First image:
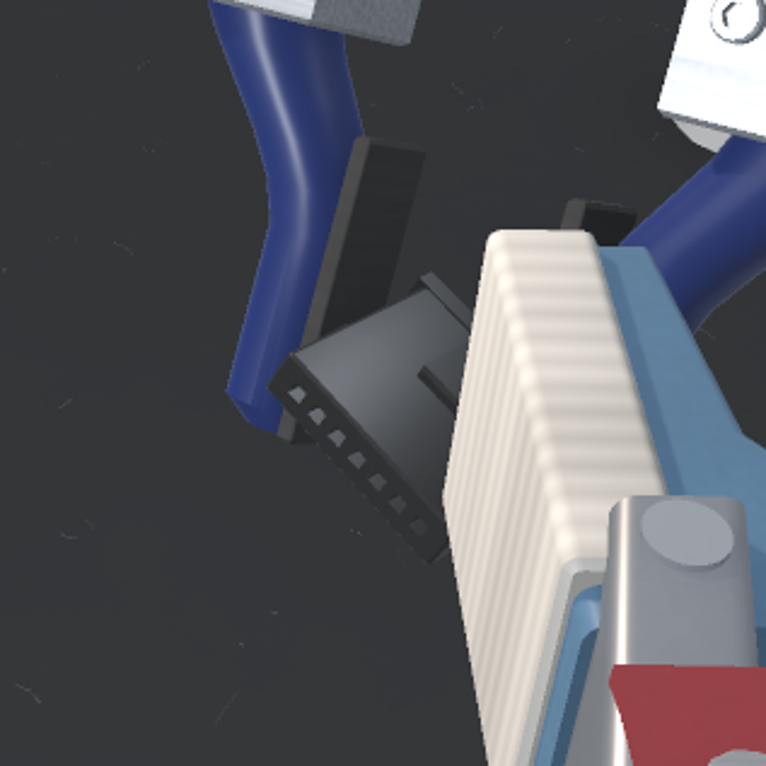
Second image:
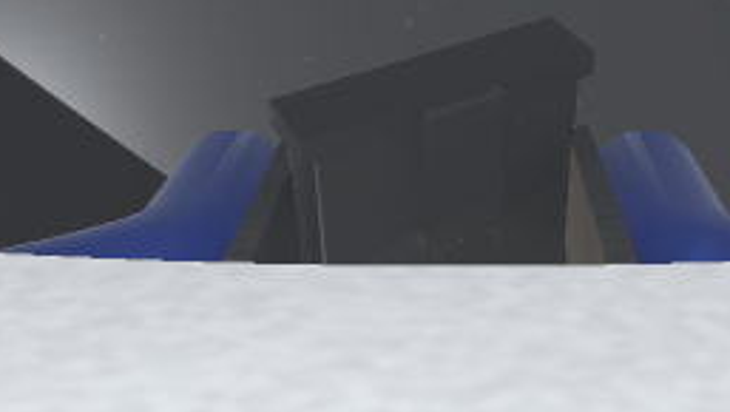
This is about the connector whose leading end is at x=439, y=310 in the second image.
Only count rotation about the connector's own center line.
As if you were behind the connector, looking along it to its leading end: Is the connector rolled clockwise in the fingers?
no
